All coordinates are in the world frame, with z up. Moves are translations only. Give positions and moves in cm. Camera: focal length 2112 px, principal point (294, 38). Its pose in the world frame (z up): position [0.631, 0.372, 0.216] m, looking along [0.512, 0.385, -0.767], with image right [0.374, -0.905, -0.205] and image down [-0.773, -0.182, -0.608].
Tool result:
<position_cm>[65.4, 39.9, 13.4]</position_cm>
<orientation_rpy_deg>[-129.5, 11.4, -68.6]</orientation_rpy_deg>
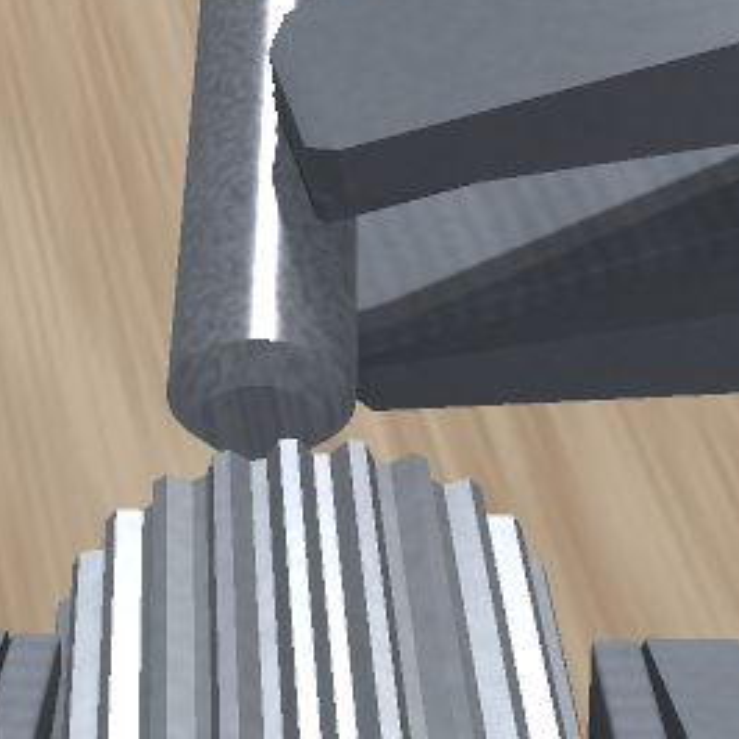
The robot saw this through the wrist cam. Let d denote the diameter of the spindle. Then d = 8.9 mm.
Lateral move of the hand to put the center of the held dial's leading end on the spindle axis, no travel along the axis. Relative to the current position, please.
[-0.1, 0.2, 0.0]
